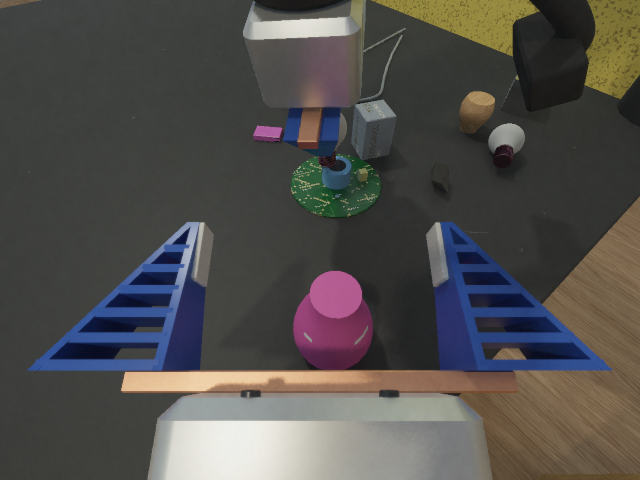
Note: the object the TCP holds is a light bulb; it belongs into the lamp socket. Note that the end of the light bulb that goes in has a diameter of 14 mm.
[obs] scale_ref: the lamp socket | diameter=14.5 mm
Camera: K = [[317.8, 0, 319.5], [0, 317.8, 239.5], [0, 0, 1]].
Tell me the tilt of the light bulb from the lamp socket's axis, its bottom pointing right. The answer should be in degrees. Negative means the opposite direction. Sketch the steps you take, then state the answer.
Bottom at (326, 161)
10 mm back along its center line: (327, 151)
If it were straight, that would be at (327, 151)
The difference has a component of 0.0 px left
At about 1.33 px/mm, that's 0.0 / 1.33 = 0.0 mm
Its upper end leans asin(0.0 / 10) = 0° that way
So: 0

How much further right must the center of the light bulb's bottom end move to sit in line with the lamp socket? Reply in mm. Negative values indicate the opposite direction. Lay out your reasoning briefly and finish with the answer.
Bottom at (326, 161), lamp socket at (336, 165)
Gap along the axis ≈ 2.4 mm
Pushed straight in, it lands at (326, 164)
Its miss has a component of 10.1 px left
Scale that way ≈ 1.28 px/mm
Offset = 10.1 / 1.28 = 7.9 mm
So: +7.9

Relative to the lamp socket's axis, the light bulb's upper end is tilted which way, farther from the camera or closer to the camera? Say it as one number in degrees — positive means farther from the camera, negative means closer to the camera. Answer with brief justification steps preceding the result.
If it were straight, the light bulb would be seen about 50° from end-on
It's seen about 48° from end-on
Its upper end leans 50 - 48 = 2° closer to the camera, so its bottom points farther from the camera
So: -2

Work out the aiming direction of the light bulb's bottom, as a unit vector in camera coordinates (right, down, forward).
[0.00, 0.56, 0.83]
